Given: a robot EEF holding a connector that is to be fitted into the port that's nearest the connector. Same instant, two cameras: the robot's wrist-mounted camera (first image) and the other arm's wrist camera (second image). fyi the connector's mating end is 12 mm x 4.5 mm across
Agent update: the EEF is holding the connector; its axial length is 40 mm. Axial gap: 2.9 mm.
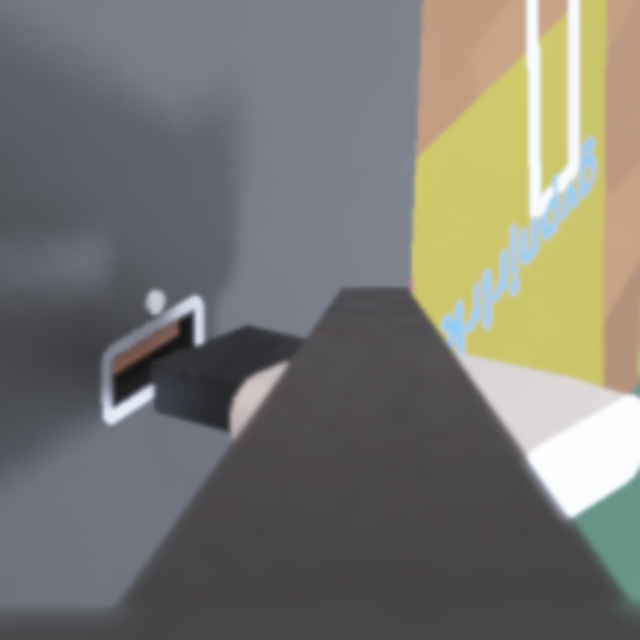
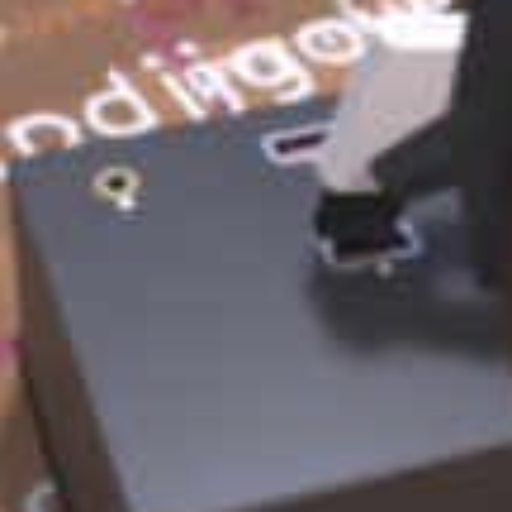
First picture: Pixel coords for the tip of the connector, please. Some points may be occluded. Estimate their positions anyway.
(200, 366)
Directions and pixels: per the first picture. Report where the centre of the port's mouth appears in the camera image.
(154, 357)
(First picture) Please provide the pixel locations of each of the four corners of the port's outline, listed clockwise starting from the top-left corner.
(109, 359), (194, 307), (195, 356), (111, 411)
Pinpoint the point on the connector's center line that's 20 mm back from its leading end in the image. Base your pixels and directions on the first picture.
(379, 412)
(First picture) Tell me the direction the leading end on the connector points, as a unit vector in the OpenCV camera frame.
[-0.79, -0.14, 0.59]
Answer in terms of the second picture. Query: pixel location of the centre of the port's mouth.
(371, 246)
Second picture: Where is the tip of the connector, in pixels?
(351, 230)
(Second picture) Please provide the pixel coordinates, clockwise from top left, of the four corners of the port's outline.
(327, 244), (402, 227), (415, 248), (339, 265)
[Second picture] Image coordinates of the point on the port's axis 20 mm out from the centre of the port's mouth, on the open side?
(381, 143)
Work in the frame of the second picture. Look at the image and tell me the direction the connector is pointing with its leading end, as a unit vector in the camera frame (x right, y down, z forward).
[-0.21, 0.75, 0.63]
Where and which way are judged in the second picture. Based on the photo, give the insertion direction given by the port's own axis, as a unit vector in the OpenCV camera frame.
[0.01, 0.81, 0.59]
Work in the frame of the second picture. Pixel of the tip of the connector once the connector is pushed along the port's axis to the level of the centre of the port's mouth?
(350, 244)
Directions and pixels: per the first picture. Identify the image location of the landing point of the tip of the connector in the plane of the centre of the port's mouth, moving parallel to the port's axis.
(173, 359)
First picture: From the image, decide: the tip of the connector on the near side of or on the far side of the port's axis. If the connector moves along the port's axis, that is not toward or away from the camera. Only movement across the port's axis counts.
far side
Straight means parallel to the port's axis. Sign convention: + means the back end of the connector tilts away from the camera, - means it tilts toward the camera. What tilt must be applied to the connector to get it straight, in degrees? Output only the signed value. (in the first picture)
+13
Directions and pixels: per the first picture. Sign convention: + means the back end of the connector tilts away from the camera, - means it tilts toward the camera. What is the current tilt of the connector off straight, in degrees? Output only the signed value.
-13
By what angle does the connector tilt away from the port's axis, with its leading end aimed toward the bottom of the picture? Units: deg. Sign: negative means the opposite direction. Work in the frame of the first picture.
1
